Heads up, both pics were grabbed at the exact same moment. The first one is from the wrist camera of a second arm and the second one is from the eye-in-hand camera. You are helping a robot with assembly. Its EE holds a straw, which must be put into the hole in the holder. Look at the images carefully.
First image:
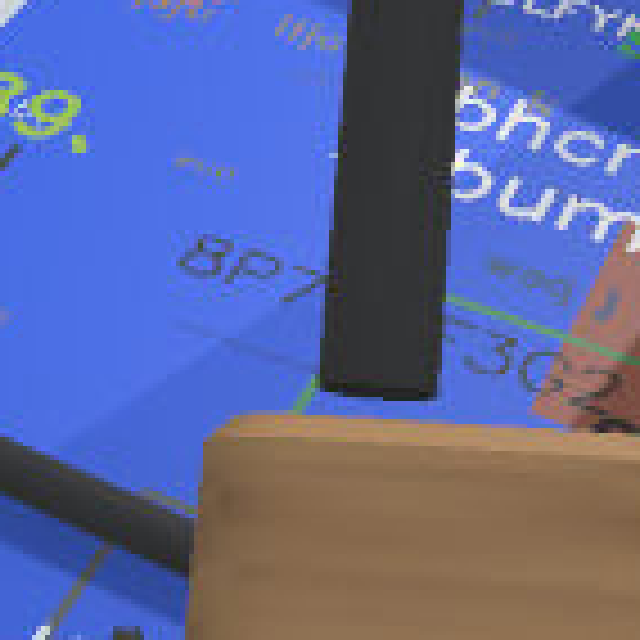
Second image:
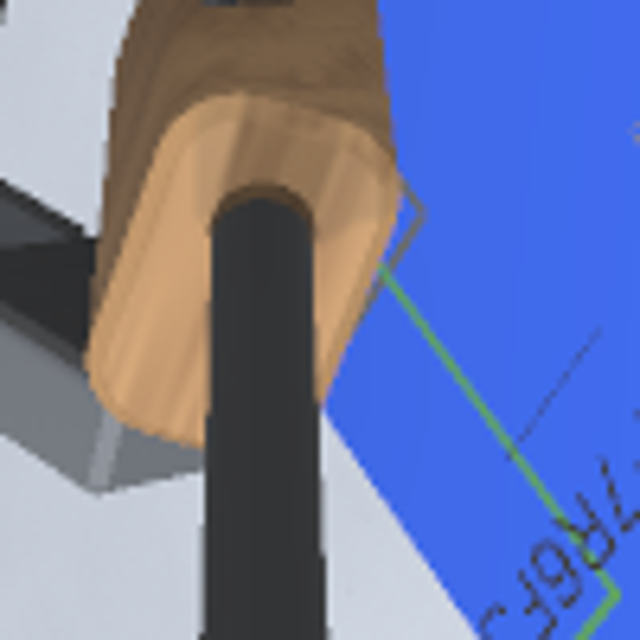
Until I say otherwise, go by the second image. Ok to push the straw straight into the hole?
Yes. It's lined up and straight, so guide it straight in.
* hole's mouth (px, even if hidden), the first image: [375, 433]
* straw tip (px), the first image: [377, 392]
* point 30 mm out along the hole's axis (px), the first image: [407, 3]
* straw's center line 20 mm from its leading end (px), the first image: [399, 102]
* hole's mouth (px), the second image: [262, 230]
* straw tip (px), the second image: [261, 244]
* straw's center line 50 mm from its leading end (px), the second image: [263, 578]
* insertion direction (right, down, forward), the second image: [0.01, -0.44, 0.90]
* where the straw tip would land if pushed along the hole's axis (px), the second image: [261, 229]
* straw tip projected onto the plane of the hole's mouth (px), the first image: [374, 433]
